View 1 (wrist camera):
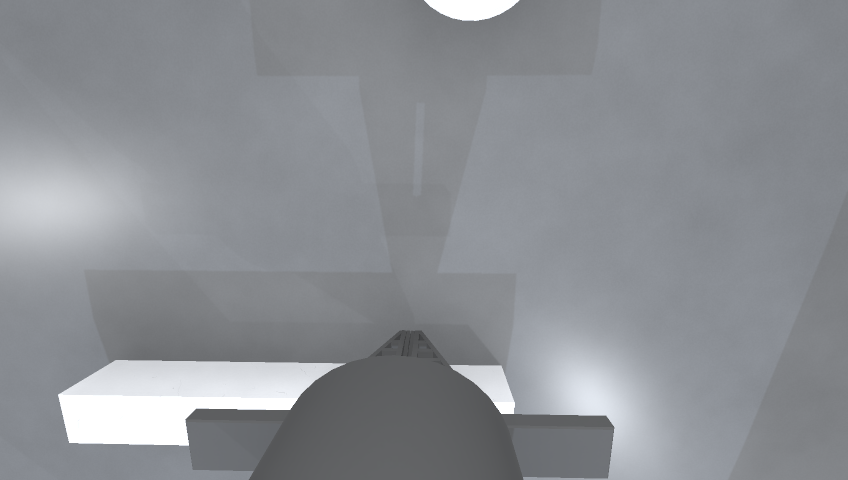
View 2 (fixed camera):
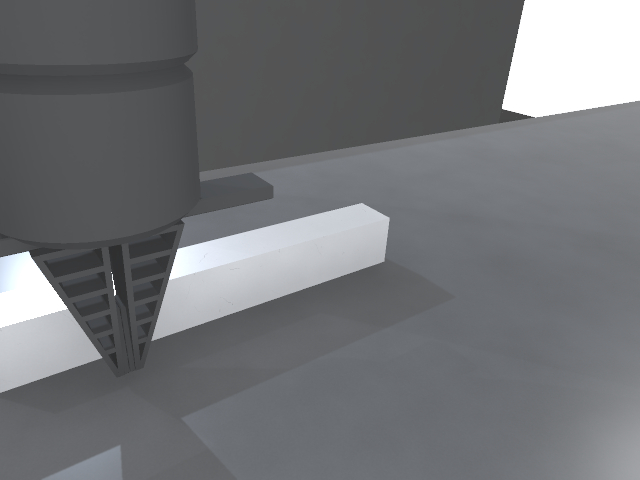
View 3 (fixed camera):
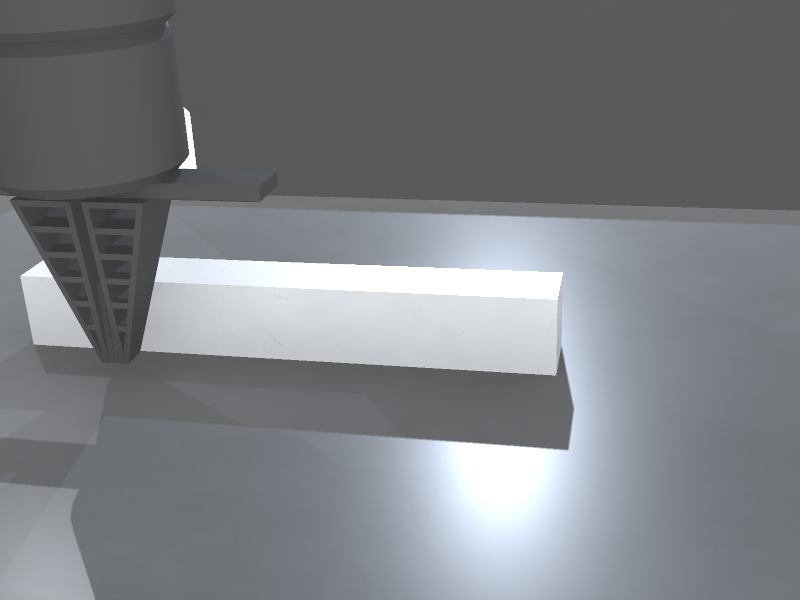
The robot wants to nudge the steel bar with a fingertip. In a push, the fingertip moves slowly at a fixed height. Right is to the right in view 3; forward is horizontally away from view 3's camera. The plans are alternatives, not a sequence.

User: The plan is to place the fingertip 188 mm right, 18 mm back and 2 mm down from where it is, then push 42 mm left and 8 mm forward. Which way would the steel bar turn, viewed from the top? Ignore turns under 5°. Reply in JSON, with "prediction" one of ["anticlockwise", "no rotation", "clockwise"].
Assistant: {"prediction": "no rotation"}

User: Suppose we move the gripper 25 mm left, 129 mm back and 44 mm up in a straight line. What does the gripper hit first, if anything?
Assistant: Nothing

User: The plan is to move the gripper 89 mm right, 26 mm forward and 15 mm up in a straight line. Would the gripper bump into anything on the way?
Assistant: Yes.

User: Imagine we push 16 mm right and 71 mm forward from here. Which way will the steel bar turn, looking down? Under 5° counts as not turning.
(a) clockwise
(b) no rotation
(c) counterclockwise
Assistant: a

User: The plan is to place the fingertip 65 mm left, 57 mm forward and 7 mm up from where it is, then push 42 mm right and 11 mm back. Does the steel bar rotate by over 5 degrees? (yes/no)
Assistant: no

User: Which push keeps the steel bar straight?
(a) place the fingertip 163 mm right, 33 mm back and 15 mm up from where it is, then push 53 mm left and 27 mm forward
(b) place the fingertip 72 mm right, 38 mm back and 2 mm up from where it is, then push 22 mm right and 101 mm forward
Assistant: (a)

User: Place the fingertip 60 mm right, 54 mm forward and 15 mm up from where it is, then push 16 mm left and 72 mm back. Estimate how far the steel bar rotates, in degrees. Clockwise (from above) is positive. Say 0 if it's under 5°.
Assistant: -28

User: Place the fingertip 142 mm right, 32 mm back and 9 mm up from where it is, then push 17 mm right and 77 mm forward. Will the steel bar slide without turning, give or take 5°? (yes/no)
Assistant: no
